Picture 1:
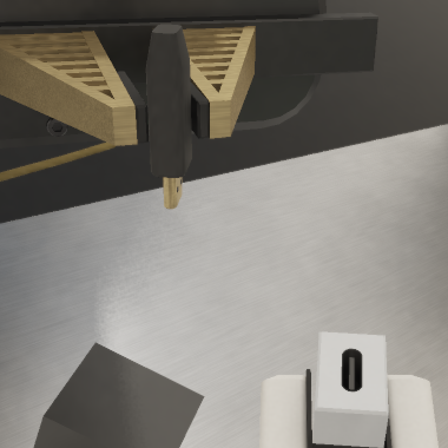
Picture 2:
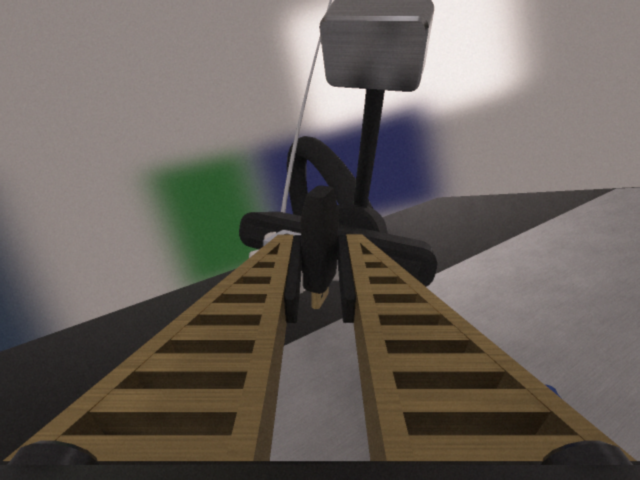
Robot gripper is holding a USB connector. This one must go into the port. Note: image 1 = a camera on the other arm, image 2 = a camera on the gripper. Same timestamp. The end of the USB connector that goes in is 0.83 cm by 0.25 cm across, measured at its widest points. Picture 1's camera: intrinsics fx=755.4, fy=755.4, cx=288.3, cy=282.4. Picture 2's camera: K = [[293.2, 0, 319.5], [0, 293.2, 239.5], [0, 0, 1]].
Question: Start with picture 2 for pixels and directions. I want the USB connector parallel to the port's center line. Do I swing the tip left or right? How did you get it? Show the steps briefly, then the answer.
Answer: Tip at [320, 300]
30 mm back along its center line: [320, 201]
If it were straight, that would be at [330, 195]
The difference has a component of 11.8 px left
At about 4.16 px/mm, that's 11.8 / 4.16 = 2.8 mm
Its back end leans asin(2.8 / 30) = 5° that way, so its tip points right
So: left

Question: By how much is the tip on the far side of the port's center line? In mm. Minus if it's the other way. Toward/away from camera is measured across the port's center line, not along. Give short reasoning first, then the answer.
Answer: Picture 2: tip at [320, 300], port at [284, 236]
Picture 1: tip at [173, 201], port at [352, 369]
Let g be the gap along the axis, d the offset away from picture 2's camera, and s the offset to the right in picture 2
s ≈ 13.9 mm
In picture 2 it looks -17.5 mm out along the axis: 0.94 g + 0.35 d - 0.02 s = -17.5
In picture 1 it looks 28.7 mm out along the axis: 0.68 g - 0.63 d - 0.36 s = 28.7
Solving: g = 1.1 mm, d = -52.3 mm
So: -52.3

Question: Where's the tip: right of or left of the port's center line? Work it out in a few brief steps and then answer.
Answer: Tip at [320, 300], port at [284, 236]
Gap along the axis ≈ 1.1 mm
Pushed straight in, it lands at [319, 303]
Its miss has a component of 38.2 px right
Scale that way ≈ 2.74 px/mm
Offset = 38.2 / 2.74 = 13.9 mm
So: right

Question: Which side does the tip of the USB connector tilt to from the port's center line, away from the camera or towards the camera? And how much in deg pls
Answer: 9° away

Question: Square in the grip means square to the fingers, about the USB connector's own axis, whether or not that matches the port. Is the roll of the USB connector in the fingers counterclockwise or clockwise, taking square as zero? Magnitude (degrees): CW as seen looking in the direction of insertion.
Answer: 23° clockwise

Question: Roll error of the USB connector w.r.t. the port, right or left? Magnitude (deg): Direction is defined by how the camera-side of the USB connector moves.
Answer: 1° right

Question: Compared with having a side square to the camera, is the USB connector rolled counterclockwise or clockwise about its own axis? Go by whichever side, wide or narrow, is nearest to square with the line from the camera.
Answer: clockwise
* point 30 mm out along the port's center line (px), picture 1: [368, 208]
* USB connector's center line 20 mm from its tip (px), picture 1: [169, 99]
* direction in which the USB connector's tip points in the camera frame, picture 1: [-0.04, 0.87, 0.50]
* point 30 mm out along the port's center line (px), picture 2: [287, 168]
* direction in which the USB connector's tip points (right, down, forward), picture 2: [0.00, 0.86, 0.50]
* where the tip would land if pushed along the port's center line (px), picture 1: [173, 205]
